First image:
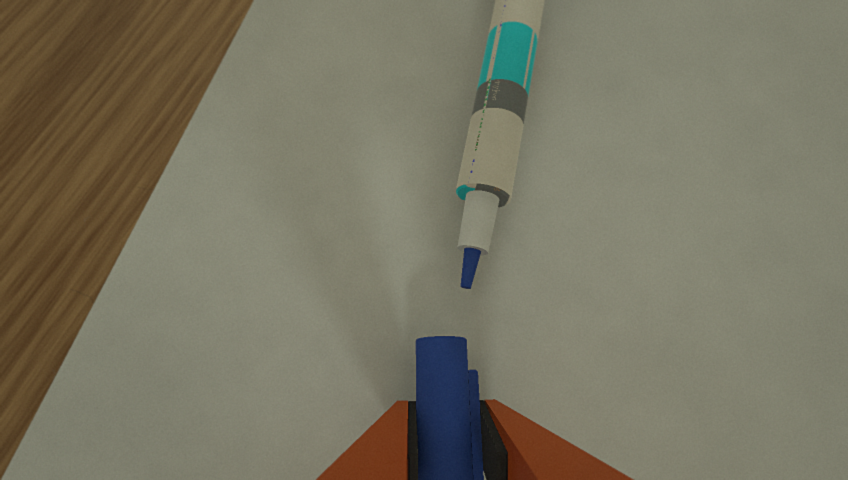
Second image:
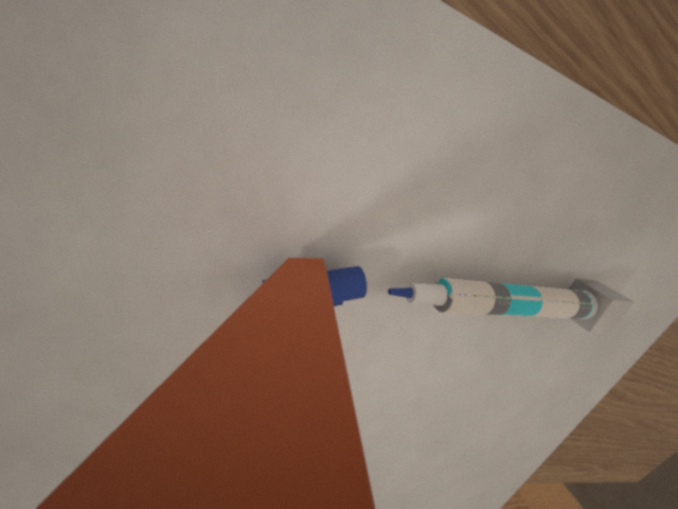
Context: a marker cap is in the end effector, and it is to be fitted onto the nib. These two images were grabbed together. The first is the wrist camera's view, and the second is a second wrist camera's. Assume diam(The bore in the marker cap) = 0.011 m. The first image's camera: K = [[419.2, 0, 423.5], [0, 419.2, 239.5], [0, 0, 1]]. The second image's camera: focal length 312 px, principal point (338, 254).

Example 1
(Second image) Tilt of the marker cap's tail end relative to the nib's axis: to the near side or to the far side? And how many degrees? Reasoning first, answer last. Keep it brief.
If it were straight, the marker cap would be seen about 66° from end-on
It's seen about 70° from end-on
Its tail end leans 70 - 66 = 4° to the far side, so its leading end points to the near side
=> far side, 4°

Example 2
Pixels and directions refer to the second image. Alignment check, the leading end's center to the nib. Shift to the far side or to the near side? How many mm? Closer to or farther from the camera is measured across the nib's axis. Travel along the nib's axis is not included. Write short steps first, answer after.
The second image: leading end at (360, 281), nib at (389, 291)
The first image: leading end at (441, 338), nib at (465, 287)
Let g be the gap along the axis, d the offset away from the second image's camera, and s the offset downward in the second image
s ≈ -3.3 mm
In the second image it looks 11.9 mm out along the axis: 0.87 g + 0.49 d + 0.01 s = 11.9
In the first image it looks -3.8 mm across the axis (right is positive): 0.45 d + 0.89 s = -3.8
Solving: g = 14.8 mm, d = -1.9 mm
=> far side, 1.9 mm

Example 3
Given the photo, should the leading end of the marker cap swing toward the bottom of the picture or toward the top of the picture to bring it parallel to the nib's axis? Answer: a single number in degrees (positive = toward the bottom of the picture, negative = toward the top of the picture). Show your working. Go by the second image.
Leading end at (360, 281)
10 mm back along its center line: (338, 285)
If it were straight, that would be at (338, 279)
The difference has a component of 5.5 px toward the bottom of the picture
At about 2.47 px/mm, that's 5.5 / 2.47 = 2.2 mm
Its tail end leans asin(2.2 / 10) = 13° that way, so its leading end points toward the top of the picture
=> 13
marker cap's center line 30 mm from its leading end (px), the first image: (444, 466)
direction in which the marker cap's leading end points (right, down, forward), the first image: [-0.01, -0.94, 0.34]
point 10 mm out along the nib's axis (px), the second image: (368, 290)
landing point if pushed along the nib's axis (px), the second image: (392, 284)
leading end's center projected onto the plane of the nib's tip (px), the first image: (451, 284)

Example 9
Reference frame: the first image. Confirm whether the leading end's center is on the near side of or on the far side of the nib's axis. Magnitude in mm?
near side, 0.2 mm

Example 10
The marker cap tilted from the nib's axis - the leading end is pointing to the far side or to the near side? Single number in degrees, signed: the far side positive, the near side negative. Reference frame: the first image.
3
